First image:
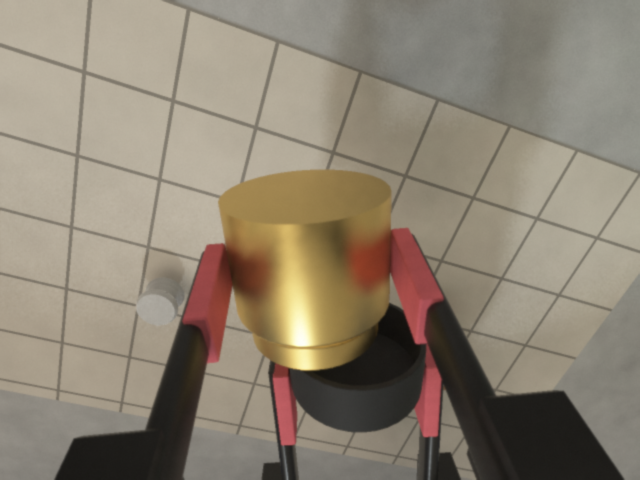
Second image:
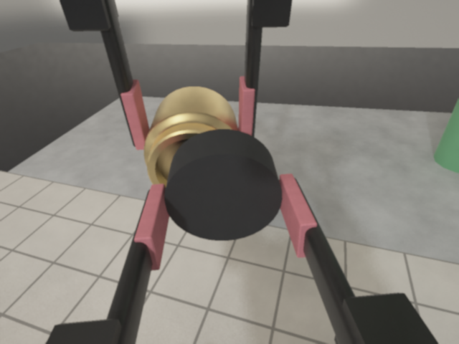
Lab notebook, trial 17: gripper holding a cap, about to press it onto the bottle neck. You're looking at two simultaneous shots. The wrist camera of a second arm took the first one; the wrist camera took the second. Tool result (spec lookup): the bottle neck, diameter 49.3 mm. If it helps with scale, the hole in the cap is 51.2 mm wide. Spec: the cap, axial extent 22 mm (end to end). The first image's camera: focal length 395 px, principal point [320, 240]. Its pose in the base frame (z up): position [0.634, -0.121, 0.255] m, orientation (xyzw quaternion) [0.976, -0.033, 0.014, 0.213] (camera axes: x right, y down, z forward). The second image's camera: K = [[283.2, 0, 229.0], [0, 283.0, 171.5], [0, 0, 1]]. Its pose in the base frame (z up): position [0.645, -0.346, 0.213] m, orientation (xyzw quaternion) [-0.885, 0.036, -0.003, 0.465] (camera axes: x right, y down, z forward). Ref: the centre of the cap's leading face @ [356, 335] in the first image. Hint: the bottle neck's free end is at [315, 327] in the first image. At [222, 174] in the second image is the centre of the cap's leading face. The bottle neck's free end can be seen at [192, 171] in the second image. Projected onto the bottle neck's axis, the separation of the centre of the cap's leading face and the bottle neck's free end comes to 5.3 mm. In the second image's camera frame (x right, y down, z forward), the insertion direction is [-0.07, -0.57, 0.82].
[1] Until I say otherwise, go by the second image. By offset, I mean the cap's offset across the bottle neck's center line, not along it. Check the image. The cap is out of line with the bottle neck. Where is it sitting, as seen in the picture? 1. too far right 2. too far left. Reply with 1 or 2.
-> 1
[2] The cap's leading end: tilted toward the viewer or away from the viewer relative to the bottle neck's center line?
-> Toward
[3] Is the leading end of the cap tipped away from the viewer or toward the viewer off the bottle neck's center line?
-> Toward
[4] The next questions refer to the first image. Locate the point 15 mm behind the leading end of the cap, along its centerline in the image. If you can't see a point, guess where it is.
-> [355, 363]
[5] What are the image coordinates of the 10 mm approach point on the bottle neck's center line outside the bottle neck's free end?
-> [316, 347]
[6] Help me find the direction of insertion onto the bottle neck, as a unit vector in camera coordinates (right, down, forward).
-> [-0.06, -0.91, -0.42]
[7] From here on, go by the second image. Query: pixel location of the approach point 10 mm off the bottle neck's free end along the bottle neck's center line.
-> [192, 182]
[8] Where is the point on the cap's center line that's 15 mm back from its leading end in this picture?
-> [223, 193]
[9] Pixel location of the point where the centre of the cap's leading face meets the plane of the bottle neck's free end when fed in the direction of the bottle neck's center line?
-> [222, 169]
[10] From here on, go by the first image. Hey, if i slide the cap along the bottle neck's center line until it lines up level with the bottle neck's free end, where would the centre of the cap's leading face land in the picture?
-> [355, 325]
